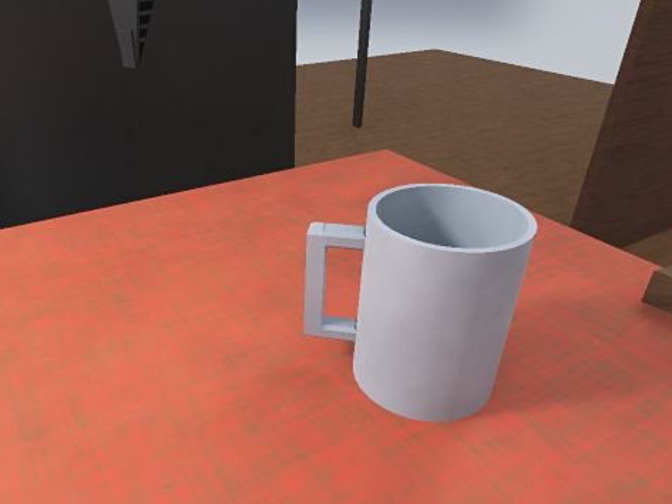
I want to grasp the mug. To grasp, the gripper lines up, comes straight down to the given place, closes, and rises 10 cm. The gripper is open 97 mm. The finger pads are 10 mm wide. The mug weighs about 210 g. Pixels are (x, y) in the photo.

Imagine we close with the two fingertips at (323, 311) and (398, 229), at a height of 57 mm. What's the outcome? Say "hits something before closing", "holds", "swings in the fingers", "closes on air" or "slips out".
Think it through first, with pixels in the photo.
Way in: clear.
The fingers overlap it by 37 mm from their tips.
Width at the pads: 46 mm
Once gripped, the pads press on it head-on.
Weight: about 210 g
Center of mass: (419, 308), 29 mm horizontally from the middle of where it's gripped
The pads can hold that.
Answer: holds
